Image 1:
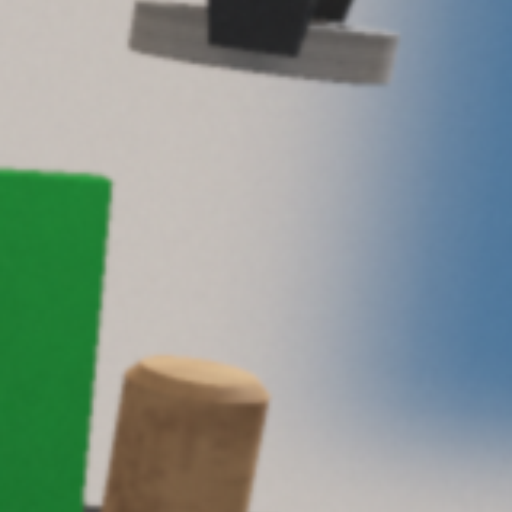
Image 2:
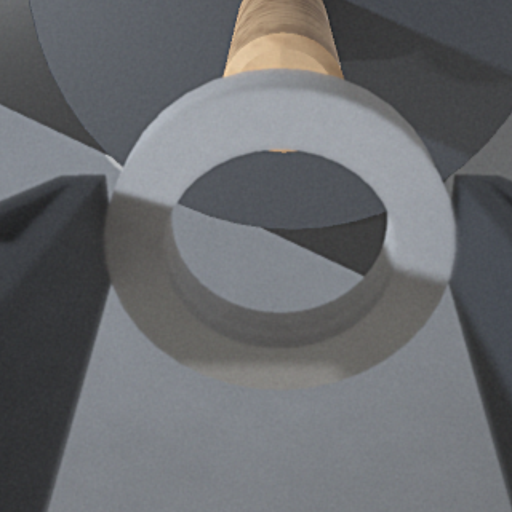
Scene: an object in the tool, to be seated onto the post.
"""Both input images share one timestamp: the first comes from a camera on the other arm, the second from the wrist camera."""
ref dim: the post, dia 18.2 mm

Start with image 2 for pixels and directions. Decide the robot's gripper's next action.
It's lined up and straight, so slide it straight on.
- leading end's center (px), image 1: (257, 66)
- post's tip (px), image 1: (199, 370)
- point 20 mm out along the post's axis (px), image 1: (227, 213)
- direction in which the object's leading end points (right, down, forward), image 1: [-0.12, 0.96, 0.25]
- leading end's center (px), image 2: (279, 224)
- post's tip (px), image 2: (283, 98)
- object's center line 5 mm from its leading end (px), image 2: (279, 251)
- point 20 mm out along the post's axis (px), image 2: (284, 153)
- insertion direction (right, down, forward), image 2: [0.00, -0.46, 0.89]
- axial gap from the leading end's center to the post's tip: 38.0 mm
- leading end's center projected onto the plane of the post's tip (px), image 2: (279, 96)
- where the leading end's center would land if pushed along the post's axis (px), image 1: (202, 370)
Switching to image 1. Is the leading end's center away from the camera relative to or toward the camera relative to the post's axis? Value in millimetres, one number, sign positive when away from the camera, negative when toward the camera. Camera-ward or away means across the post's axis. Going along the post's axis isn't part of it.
0.5
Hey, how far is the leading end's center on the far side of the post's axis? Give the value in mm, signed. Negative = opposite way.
0.5
